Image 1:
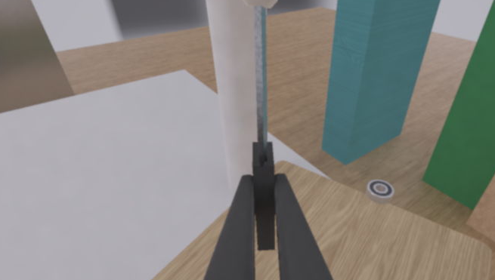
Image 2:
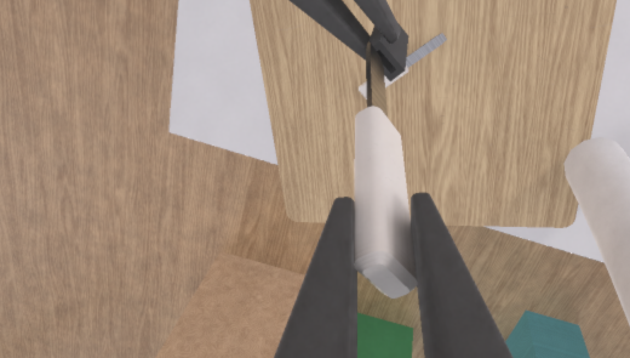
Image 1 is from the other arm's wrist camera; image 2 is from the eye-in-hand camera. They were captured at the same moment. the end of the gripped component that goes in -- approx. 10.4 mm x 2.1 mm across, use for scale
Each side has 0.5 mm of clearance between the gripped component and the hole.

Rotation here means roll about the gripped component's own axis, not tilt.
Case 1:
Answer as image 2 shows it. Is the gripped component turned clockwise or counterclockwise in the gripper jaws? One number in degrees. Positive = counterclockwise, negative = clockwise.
29

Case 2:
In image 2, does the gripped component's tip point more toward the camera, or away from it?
Away

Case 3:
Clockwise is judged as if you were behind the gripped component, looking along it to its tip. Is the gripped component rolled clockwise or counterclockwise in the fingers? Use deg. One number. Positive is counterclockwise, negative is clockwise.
29

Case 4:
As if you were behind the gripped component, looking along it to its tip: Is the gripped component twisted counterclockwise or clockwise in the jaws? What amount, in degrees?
Counterclockwise, 29°
